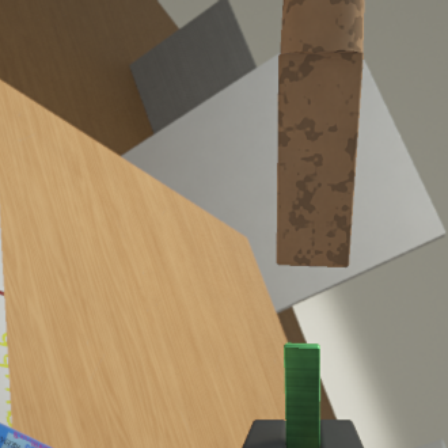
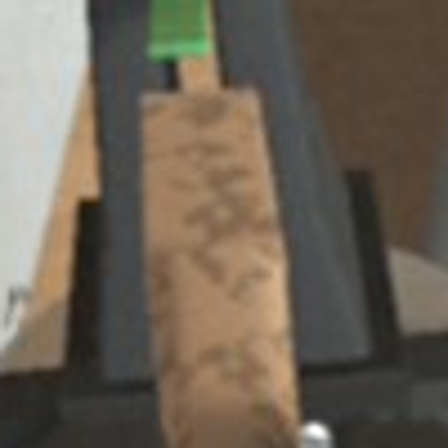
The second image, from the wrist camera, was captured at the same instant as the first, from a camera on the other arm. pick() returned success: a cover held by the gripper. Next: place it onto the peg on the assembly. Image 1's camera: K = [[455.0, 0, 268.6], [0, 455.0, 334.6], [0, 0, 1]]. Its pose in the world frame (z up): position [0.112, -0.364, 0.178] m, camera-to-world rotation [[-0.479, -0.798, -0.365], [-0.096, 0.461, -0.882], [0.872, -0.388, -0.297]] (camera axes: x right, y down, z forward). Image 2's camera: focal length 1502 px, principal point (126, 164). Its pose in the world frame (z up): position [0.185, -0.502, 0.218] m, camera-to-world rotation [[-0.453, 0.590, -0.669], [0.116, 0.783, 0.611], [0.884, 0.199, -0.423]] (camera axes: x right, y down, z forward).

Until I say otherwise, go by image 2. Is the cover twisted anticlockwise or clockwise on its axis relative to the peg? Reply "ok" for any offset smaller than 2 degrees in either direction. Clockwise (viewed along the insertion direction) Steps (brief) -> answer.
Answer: Across its leading end, its midline runs from (140, 122) to (256, 115)
Matched to the peg, that would run from (140, 122) to (256, 115)
So it's rolled about 0°
Answer: ok

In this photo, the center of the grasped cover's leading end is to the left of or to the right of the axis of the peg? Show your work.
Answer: Leading end at (198, 118), peg at (178, 51)
Gap along the axis ≈ 12.5 mm
Pushed straight on, it lands at (196, 50)
Its miss has a component of 18.6 px to the right
Scale that way ≈ 10.81 px/mm
Offset = 18.6 / 10.81 = 1.7 mm
Answer: Right

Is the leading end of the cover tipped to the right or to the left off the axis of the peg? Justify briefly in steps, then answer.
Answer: Leading end at (198, 118)
30 mm back along its center line: (220, 338)
If it were straight, that would be at (203, 339)
The difference has a component of 17.5 px to the right
At about 14.61 px/mm, that's 17.5 / 14.61 = 1.2 mm
Its rear end leans asin(1.2 / 30) = 2° that way, so its leading end points to the left
Answer: Left
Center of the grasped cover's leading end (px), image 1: (313, 262)
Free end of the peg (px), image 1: (301, 344)
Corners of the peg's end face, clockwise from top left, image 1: (284, 342), (320, 342), (320, 346), (283, 345)
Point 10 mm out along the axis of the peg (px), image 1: (301, 279)
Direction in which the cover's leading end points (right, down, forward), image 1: [0.00, 0.93, 0.37]
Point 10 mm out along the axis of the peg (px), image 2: (178, 105)
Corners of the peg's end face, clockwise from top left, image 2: (147, 46), (207, 43), (208, 56), (148, 59)
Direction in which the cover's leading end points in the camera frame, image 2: [-0.01, -0.53, 0.85]
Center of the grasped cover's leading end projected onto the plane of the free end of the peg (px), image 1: (313, 344)
